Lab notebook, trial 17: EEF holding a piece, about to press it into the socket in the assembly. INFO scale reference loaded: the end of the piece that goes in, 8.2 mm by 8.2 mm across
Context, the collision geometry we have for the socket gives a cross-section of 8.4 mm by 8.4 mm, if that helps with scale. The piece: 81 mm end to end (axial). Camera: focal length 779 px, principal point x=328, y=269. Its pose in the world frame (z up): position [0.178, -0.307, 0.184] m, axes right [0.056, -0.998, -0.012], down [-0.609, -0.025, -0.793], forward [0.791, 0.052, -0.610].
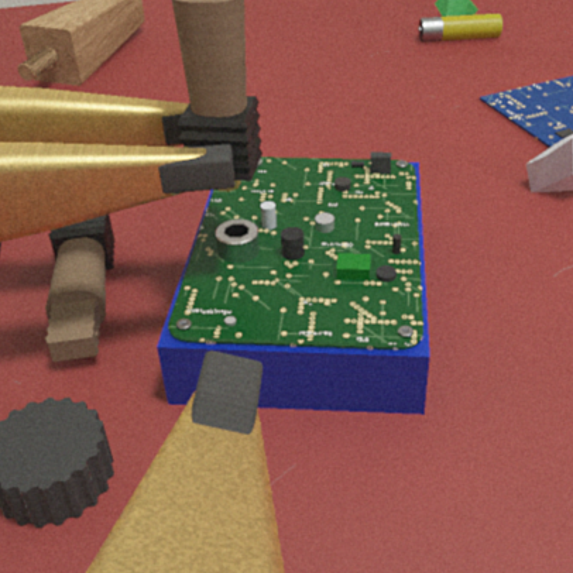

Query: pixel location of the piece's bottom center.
x=226, y=185

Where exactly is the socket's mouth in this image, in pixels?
x=236, y=230

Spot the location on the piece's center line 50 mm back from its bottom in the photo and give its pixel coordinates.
x=211, y=31

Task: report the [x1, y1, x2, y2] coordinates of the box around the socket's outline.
[223, 223, 249, 237]

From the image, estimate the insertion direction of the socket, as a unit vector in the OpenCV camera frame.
[0.01, 0.79, 0.61]

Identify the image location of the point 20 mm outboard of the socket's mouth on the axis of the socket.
x=231, y=179

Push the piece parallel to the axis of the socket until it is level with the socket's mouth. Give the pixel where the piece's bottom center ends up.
x=231, y=230

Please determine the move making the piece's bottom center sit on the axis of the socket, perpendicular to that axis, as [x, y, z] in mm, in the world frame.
[-0.1, -1.7, 0.0]

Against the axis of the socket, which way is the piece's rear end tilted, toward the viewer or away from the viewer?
away

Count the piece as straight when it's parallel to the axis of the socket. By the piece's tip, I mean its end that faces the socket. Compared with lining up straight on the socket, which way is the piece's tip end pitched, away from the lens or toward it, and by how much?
Toward the lens, 2°

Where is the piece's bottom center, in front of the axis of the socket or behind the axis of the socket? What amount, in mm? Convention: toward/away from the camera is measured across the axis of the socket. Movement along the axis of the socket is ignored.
behind, 0.4 mm

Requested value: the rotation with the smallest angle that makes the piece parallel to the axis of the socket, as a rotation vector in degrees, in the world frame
[0, -2, 0]

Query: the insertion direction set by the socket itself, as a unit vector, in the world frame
[0.00, 0.00, -1.00]
